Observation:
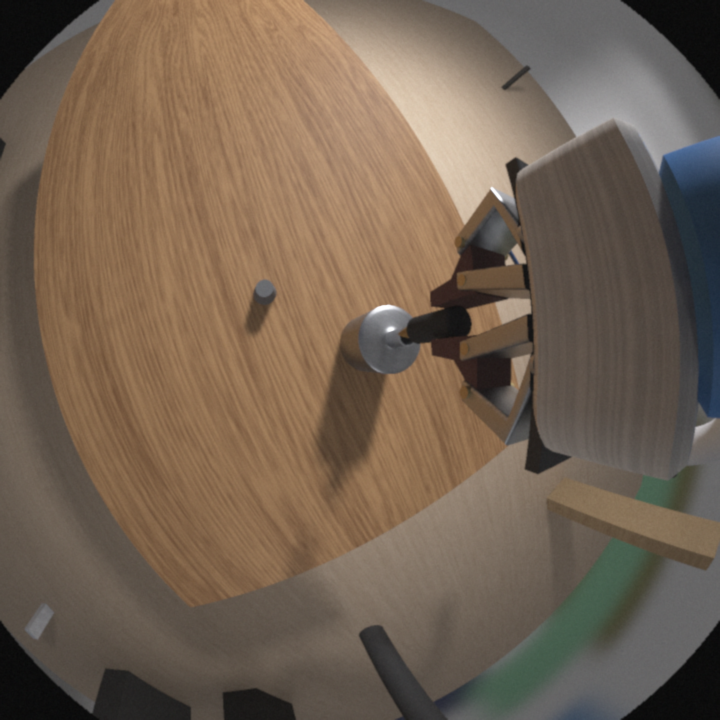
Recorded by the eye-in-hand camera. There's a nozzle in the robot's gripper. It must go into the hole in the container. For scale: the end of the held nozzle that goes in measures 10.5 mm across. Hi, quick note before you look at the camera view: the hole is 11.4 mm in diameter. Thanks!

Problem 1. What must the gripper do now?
Shift the nozzle 0.28 cm toward the bottom of the picture and 1.57 cm to the far side. Then slide it straight in.
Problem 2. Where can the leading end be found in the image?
(399, 334)
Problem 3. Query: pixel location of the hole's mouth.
(407, 337)
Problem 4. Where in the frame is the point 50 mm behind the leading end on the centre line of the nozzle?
(449, 323)
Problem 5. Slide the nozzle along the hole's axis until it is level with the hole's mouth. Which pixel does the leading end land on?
(386, 336)
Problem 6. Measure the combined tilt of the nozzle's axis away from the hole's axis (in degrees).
0°
